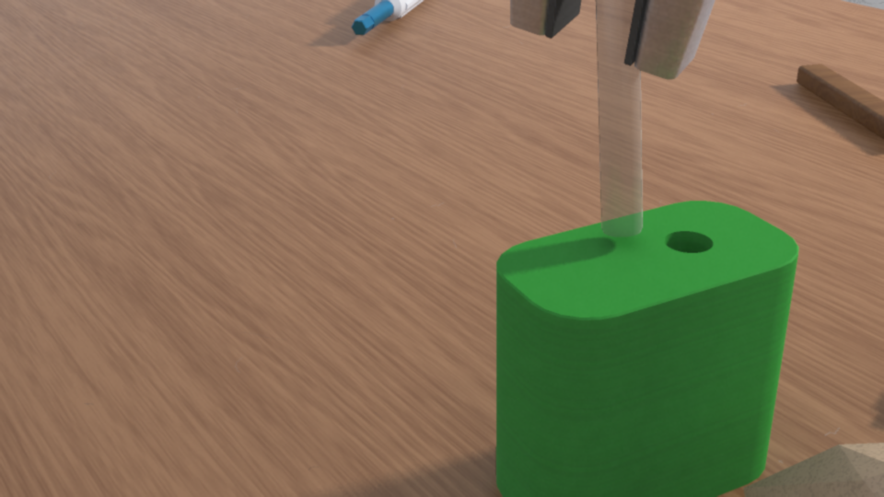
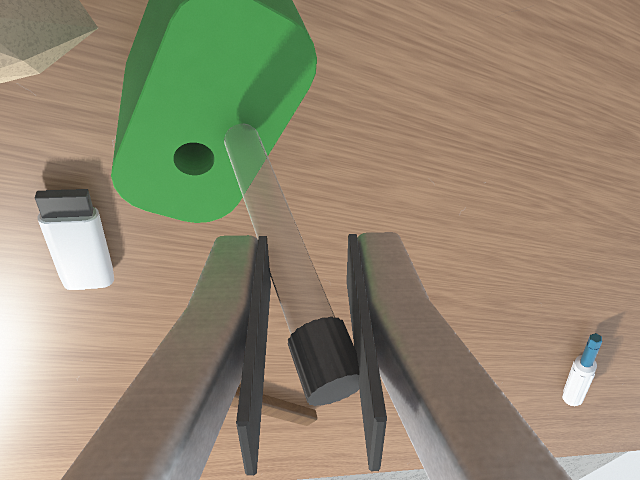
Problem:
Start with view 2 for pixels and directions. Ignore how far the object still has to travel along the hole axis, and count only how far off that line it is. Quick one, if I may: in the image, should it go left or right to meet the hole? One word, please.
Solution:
left
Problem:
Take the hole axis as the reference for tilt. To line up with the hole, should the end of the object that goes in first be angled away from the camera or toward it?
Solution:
away
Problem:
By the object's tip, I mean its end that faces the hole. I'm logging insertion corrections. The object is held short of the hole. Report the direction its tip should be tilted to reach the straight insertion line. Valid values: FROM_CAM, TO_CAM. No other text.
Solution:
FROM_CAM
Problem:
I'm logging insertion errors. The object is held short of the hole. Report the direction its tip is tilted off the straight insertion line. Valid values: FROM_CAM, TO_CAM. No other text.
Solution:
TO_CAM
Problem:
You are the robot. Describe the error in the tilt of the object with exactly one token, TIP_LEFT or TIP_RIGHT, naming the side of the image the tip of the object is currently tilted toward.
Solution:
TIP_LEFT
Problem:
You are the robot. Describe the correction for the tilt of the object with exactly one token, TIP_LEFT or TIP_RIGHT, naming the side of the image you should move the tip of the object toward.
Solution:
TIP_RIGHT
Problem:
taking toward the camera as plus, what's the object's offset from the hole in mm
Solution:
+7 mm
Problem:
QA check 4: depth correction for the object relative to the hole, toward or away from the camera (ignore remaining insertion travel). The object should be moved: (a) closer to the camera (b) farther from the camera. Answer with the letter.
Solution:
b
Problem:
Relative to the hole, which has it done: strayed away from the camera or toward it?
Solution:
toward
